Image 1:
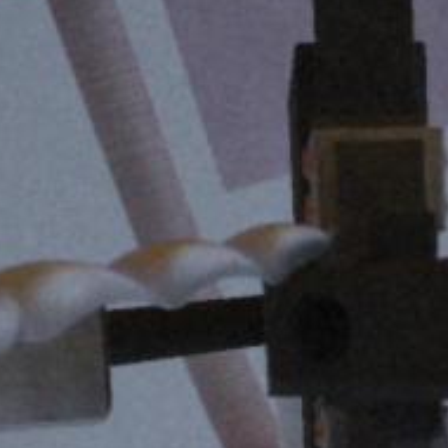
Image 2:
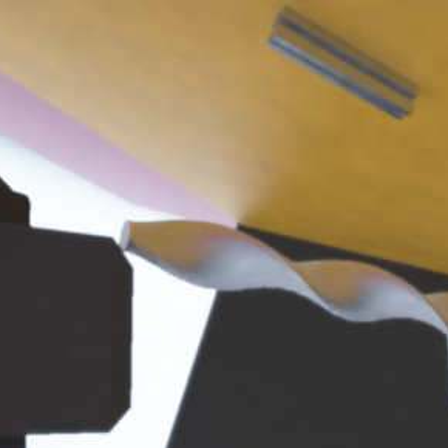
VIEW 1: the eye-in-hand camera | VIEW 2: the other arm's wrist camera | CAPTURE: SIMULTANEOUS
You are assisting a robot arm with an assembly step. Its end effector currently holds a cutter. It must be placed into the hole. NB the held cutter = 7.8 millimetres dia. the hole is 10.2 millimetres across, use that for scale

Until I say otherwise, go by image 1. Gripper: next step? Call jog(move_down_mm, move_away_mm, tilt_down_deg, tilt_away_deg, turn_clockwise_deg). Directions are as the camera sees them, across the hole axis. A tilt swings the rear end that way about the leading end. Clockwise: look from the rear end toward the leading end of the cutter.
jog(11.3, -0.7, -7, -2, 0)
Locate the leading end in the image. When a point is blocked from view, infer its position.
[308, 246]
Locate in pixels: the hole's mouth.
[317, 330]
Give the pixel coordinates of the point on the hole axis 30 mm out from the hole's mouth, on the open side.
[175, 343]
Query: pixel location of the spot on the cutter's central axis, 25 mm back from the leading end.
[188, 271]
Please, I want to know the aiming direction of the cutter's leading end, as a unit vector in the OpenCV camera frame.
[0.51, -0.27, 0.82]
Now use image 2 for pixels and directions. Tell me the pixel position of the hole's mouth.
[117, 338]
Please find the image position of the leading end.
[124, 235]
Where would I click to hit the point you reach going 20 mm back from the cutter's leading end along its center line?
[295, 277]
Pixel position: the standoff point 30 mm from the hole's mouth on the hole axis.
[358, 350]
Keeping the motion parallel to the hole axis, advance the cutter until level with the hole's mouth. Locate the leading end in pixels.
[120, 234]
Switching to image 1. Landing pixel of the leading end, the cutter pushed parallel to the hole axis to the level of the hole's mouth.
[310, 246]
